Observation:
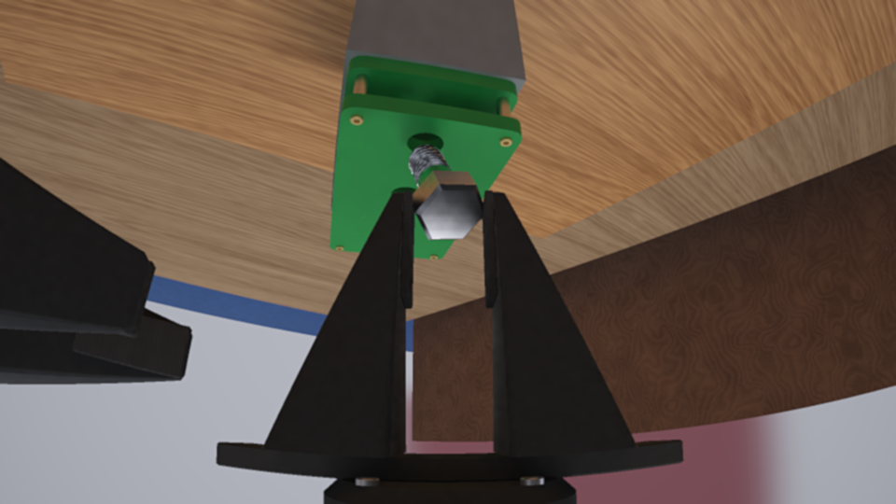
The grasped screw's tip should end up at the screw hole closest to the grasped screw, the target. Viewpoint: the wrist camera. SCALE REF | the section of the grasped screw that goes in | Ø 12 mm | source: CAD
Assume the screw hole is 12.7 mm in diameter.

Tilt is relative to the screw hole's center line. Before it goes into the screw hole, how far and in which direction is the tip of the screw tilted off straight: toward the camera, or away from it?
28.3° away from the camera

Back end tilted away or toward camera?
toward

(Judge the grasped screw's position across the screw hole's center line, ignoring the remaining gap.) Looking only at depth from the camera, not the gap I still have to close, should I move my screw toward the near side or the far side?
Toward the near side.

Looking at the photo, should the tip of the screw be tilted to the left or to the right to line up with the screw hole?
To the right.

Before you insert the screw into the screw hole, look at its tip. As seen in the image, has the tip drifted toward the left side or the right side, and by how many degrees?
The left side, 13.9 degrees
